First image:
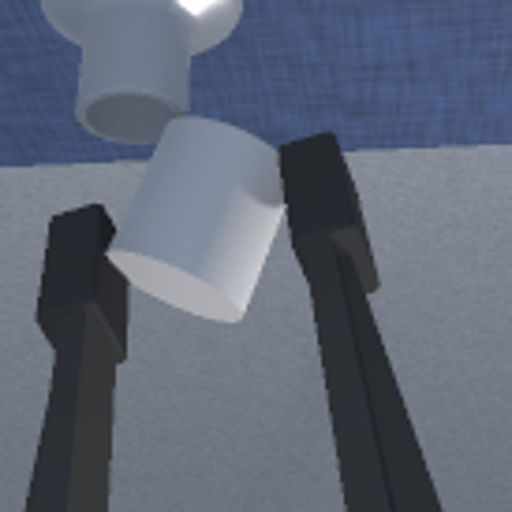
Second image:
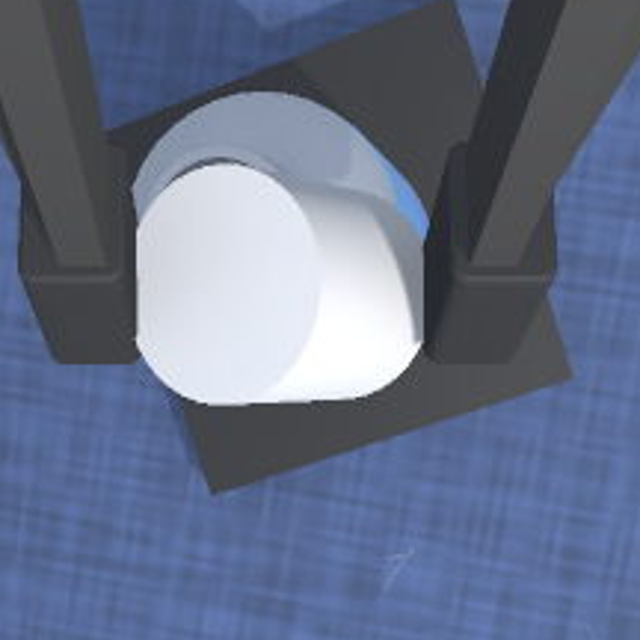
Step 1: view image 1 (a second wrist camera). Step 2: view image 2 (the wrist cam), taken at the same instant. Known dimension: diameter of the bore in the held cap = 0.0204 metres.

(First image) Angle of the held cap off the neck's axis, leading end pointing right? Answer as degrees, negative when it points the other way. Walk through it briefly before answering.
Leading end at (230, 152)
20 mm back along its center line: (184, 259)
If it were straight, that would be at (229, 265)
The difference has a component of 44.3 px left
At about 6.26 px/mm, that's 44.3 / 6.26 = 7.1 mm
Its back end leans asin(7.1 / 20) = 21° that way, so its leading end points right
Final answer: +21

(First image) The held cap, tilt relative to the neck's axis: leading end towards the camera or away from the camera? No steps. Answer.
Towards

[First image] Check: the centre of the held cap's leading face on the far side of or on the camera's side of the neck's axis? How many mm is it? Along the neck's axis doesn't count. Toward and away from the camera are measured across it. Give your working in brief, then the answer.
The first image: leading end at (230, 152), neck at (131, 118)
The second image: leading end at (340, 295), neck at (218, 225)
Let g be the gap along the axis, d the offset away from the first image's camera, and s the offset to the right in the first image
s ≈ 17.3 mm
In the first image it looks 4.5 mm out along the axis: 0.87 g + 0.49 d - 0.03 s = 4.5
In the second image it looks 3.9 mm across the axis (down is positive): 1.0 d + 0.09 s = 3.9
Solving: g = 4.4 mm, d = 2.3 mm
Final answer: Far side, 2.3 mm

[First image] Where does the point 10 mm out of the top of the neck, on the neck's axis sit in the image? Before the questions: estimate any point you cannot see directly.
(126, 171)

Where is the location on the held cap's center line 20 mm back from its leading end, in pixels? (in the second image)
(244, 288)

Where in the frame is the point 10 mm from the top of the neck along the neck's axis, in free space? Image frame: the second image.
(198, 220)

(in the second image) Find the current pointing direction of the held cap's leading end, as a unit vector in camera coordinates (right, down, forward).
[0.54, -0.11, 0.83]

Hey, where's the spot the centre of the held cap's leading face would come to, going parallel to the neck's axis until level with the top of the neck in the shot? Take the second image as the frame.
(346, 296)

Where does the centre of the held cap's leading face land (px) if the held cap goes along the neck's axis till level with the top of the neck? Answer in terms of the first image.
(230, 130)
